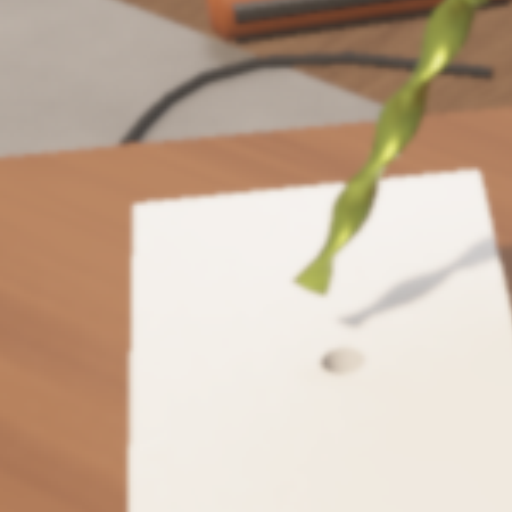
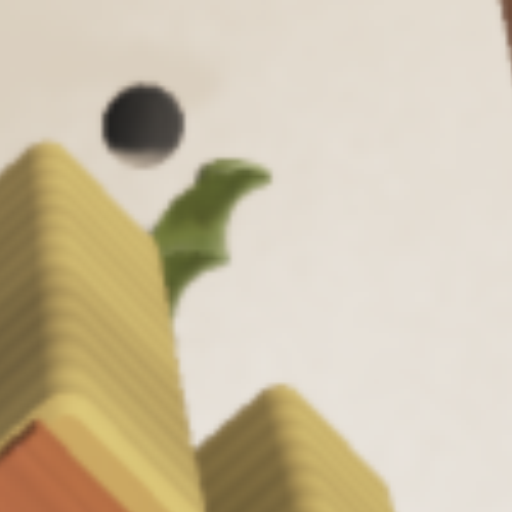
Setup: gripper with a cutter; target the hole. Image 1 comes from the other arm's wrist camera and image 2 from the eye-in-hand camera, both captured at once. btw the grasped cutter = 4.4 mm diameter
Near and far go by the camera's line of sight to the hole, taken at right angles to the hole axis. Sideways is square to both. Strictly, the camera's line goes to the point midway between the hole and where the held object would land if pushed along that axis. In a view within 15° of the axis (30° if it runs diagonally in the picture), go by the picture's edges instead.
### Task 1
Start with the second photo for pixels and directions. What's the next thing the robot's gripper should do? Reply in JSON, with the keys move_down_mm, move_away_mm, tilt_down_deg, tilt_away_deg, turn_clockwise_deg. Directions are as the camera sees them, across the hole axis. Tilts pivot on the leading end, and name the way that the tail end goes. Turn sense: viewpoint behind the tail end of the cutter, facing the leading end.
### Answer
{"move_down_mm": 0.3, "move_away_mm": -3.5, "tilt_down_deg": -27, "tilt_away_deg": 19, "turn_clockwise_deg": 0}
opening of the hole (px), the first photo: (342, 360)
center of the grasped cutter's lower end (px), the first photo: (309, 288)
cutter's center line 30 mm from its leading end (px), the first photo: (437, 48)
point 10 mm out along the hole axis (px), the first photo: (335, 285)
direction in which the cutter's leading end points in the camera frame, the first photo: [-0.46, 0.83, 0.31]
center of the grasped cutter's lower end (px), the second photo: (234, 175)
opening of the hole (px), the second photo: (143, 125)
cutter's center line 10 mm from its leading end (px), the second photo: (188, 249)
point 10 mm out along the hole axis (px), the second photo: (186, 152)
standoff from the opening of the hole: 8.4 mm
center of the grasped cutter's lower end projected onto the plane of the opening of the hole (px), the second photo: (195, 152)
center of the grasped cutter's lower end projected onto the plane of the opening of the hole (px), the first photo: (315, 351)

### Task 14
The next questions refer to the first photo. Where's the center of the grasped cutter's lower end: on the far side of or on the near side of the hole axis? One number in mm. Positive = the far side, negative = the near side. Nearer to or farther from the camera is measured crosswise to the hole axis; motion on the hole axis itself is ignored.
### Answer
+2.2

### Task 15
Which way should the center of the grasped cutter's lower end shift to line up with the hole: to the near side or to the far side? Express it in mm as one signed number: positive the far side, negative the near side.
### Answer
-2.2

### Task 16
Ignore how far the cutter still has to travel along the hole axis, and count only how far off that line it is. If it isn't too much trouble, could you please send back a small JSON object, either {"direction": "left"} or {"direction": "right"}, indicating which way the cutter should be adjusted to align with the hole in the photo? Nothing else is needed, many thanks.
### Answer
{"direction": "right"}

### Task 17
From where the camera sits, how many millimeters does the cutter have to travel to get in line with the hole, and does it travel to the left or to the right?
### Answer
2.8 mm, to the right
